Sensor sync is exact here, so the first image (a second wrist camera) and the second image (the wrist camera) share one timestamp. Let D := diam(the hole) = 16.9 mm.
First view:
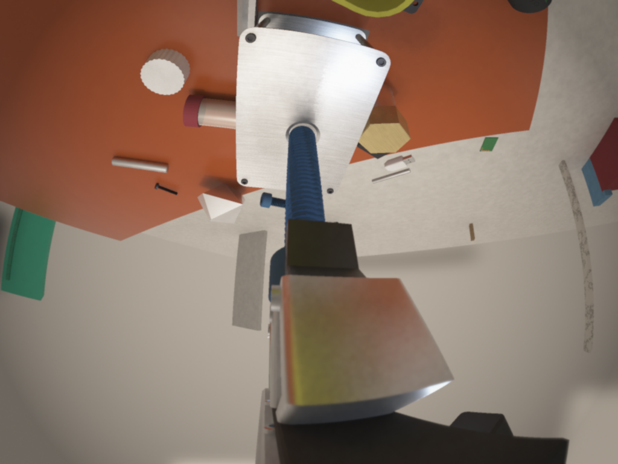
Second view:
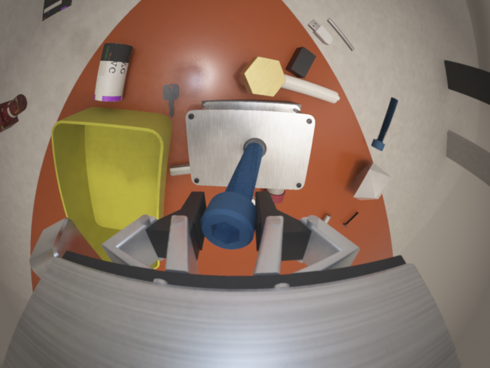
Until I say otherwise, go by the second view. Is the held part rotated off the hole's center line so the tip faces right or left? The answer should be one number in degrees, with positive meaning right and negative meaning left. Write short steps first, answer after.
Tip at [254, 150]
50 mm back along its center line: [244, 177]
If it were straight, that would be at [254, 178]
The difference has a component of 9.5 px left
At about 1.55 px/mm, that's 9.5 / 1.55 = 6.1 mm
Its rear end leans asin(6.1 / 50) = 7° that way, so its tip points right
Answer: +7

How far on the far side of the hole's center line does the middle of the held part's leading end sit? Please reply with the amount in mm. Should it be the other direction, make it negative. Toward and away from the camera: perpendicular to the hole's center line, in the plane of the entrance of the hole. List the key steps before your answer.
The second view: tip at [254, 150], hole at [254, 148]
The first view: tip at [301, 136], hole at [302, 135]
Let g be the gap along the axis, d the offset away from the second view's camera, and s the offset to the right in the second view
s ≈ -0.5 mm
In the second view it looks 1.3 mm out along the axis: 0.35 g + 0.94 d = 1.3
In the first view it looks 0.7 mm out along the axis: 0.58 g - 0.11 d + 0.81 s = 0.7
Solving: g = 2.0 mm, d = 0.6 mm
Answer: +0.6
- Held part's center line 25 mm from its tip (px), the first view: [302, 159]
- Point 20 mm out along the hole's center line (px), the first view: [303, 156]
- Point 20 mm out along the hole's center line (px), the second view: [255, 157]
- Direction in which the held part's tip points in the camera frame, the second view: [0.17, -0.50, 0.85]
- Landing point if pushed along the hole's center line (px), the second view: [254, 149]
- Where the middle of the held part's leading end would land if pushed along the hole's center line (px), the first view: [301, 134]
